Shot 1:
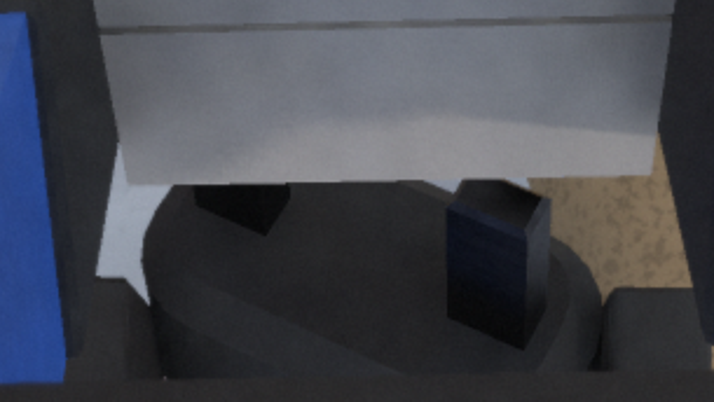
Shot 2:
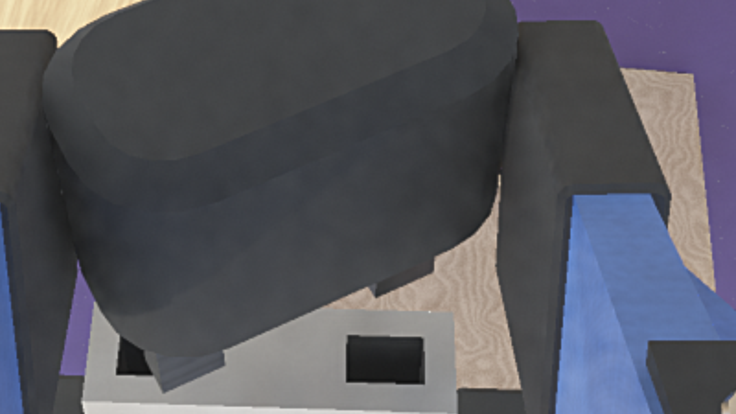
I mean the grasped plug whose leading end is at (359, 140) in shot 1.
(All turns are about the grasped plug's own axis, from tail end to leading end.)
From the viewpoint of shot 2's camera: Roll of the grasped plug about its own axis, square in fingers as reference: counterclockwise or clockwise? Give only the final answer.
Counterclockwise

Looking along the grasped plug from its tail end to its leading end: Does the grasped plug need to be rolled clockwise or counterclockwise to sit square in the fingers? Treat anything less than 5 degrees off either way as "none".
Clockwise

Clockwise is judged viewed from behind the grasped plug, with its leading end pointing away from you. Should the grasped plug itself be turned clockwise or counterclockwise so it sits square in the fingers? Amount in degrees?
26 degrees clockwise
